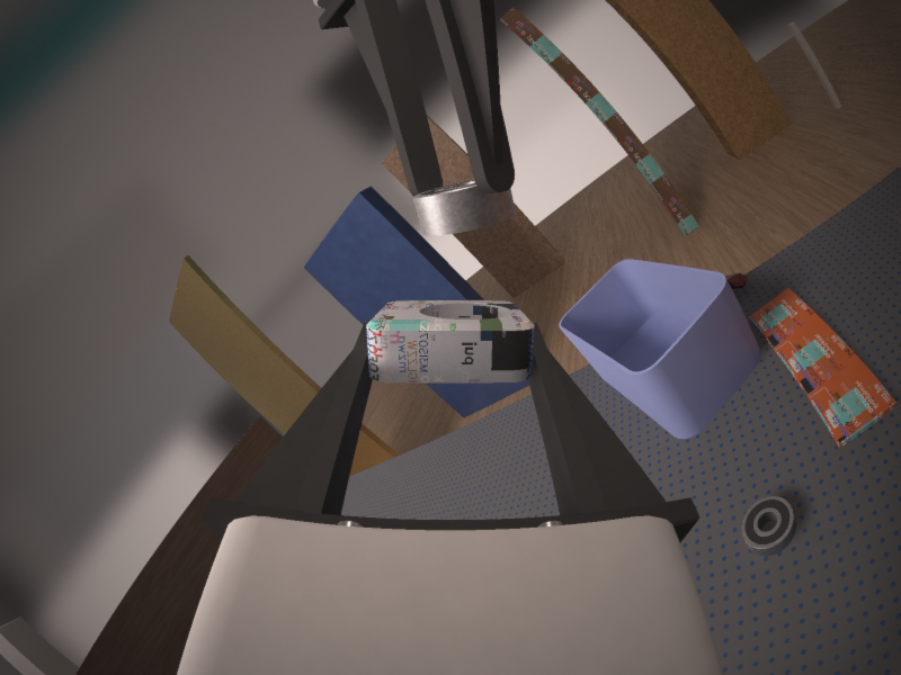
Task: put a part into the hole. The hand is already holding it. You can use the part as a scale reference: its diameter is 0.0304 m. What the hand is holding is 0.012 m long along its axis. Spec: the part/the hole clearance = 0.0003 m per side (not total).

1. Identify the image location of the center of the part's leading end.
(469, 221)
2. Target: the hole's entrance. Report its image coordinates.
(466, 309)
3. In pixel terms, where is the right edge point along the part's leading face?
(515, 212)
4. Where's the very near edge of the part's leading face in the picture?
(471, 230)
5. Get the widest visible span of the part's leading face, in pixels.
95
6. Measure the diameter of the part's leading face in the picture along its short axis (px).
15
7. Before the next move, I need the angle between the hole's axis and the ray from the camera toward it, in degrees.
80
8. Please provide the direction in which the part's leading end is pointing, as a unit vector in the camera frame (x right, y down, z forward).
[0.23, 0.87, 0.42]
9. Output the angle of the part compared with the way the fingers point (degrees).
0
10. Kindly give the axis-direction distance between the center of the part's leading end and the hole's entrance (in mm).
29.2
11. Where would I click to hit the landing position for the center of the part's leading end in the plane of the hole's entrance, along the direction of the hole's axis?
(468, 311)
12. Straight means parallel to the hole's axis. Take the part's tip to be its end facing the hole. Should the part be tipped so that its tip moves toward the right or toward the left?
Its tip should move toward the left.
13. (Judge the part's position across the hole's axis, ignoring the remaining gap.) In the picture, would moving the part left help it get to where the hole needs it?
Yes
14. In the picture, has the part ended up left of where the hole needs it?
No
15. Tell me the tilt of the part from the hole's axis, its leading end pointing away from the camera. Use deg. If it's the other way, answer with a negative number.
12
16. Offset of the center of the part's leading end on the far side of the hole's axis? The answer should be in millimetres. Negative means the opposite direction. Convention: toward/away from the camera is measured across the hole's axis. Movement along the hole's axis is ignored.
-2.4
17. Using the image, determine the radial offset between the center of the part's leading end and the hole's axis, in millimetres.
2.5
